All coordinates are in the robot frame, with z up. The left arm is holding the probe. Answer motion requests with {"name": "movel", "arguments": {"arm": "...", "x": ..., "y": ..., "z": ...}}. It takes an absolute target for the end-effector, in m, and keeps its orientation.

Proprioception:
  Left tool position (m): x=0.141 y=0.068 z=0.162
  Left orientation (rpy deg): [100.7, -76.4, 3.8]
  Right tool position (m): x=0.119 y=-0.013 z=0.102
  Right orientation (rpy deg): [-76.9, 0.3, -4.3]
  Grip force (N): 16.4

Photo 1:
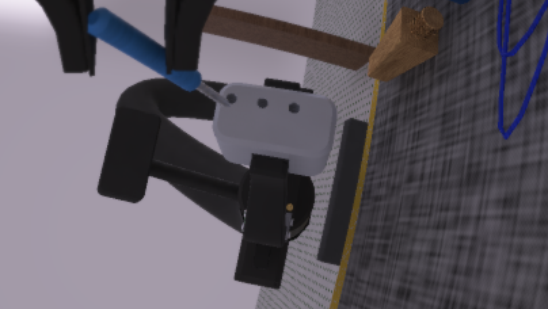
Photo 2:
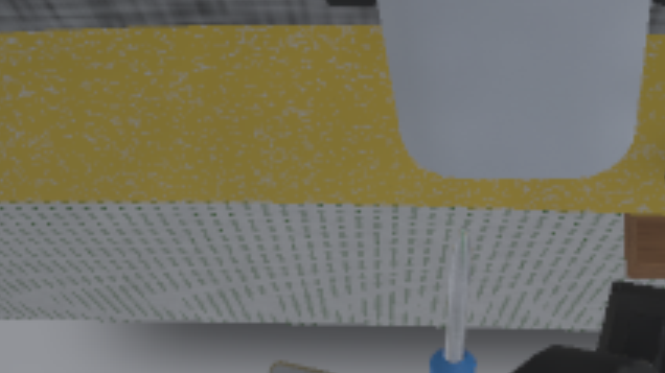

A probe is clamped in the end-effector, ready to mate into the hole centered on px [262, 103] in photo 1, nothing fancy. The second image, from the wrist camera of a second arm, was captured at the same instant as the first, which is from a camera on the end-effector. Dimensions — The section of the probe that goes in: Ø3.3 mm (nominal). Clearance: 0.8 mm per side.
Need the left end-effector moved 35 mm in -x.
{"name": "movel", "arguments": {"arm": "left", "x": 0.106, "y": 0.068, "z": 0.162}}
